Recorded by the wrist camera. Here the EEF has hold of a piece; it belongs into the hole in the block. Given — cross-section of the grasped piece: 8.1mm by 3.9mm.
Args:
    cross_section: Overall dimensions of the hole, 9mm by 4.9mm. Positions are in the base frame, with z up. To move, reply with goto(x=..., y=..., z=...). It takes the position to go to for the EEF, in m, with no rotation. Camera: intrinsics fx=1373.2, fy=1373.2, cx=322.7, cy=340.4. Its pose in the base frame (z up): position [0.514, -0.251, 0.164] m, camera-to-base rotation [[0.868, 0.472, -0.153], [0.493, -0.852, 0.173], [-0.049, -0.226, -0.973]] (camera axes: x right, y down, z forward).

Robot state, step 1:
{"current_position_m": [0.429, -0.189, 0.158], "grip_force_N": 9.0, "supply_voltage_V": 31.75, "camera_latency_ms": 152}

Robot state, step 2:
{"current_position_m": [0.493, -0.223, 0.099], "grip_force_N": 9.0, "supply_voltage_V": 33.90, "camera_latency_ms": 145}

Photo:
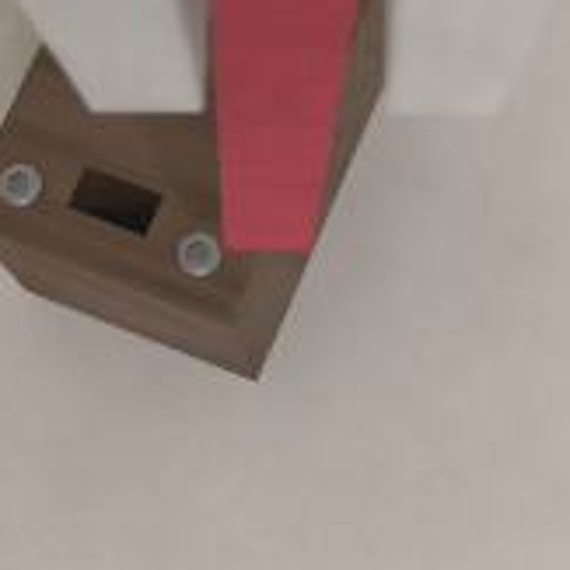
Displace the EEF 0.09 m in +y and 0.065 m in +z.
goto(x=0.493, y=-0.133, z=0.164)
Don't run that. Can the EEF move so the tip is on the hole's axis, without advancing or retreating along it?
goto(x=0.475, y=-0.225, z=0.099)
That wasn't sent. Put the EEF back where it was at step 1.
goto(x=0.429, y=-0.189, z=0.158)
